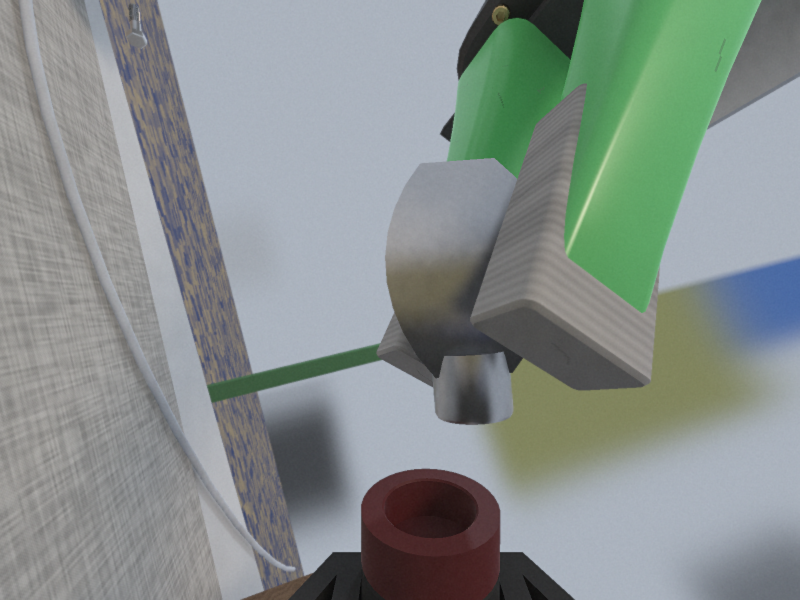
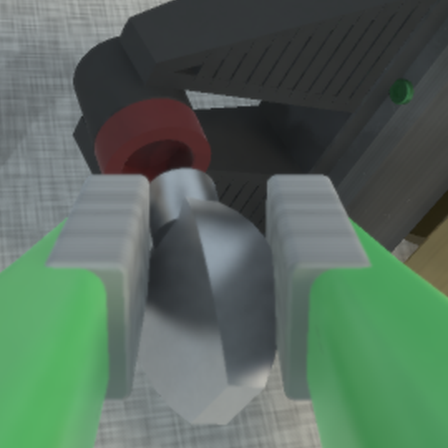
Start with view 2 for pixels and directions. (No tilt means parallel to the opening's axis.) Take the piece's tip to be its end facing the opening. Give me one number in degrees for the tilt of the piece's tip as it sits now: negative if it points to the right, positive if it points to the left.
-7°
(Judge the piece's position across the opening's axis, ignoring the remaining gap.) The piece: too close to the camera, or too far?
Too close
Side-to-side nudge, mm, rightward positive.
-1.7 mm
